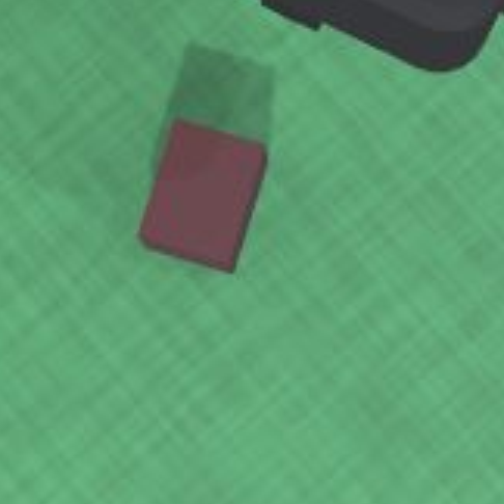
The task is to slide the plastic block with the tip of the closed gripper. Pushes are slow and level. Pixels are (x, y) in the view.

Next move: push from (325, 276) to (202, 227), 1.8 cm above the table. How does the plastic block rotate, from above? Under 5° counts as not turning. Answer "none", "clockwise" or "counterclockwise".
clockwise
